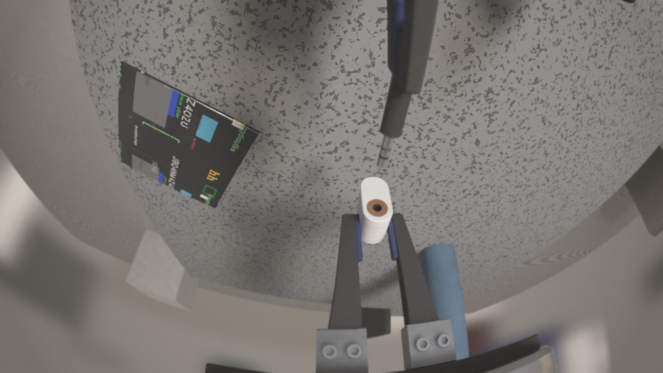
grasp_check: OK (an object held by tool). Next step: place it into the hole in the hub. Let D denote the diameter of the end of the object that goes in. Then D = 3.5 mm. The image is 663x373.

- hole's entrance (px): [377, 207]
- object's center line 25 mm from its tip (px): [398, 100]
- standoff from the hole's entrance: 21.8 mm
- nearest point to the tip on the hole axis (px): [386, 170]
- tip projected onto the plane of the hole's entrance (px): [372, 204]
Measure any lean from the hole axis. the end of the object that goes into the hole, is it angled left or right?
left
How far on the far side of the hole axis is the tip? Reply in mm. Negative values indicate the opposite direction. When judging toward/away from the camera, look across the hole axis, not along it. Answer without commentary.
1.2
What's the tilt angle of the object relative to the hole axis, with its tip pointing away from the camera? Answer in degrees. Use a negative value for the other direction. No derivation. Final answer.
-7
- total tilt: 8 degrees
